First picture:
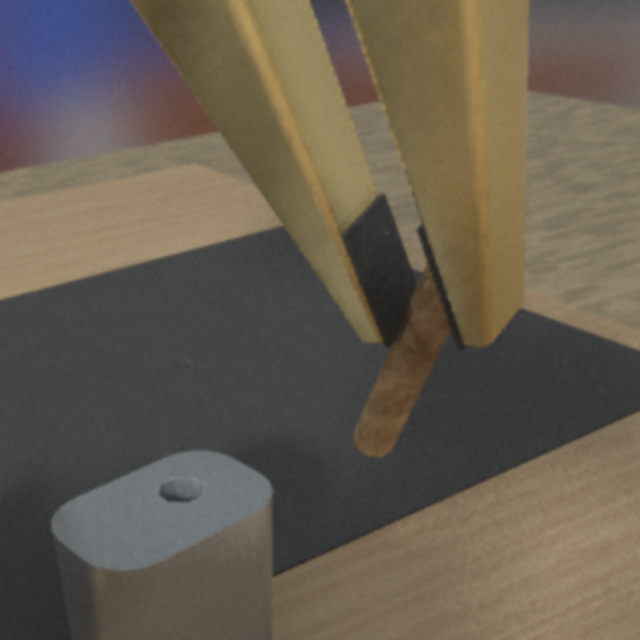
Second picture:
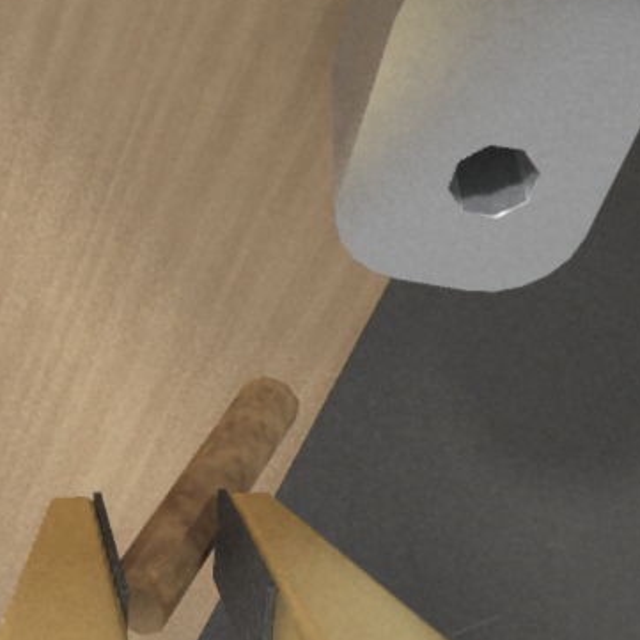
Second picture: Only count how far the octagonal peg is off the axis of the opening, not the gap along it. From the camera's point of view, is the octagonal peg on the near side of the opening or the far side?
The far side.
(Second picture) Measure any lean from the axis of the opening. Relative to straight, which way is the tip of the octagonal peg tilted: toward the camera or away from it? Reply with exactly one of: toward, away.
away
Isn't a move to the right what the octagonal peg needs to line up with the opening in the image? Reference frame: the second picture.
Yes
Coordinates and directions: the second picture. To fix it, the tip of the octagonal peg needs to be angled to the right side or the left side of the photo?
It needs to be angled to the left side.
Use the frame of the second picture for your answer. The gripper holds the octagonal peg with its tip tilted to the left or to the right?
The tip is tilted to the right.
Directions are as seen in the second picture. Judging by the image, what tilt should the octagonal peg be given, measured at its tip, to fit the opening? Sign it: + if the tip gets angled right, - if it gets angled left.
-19°
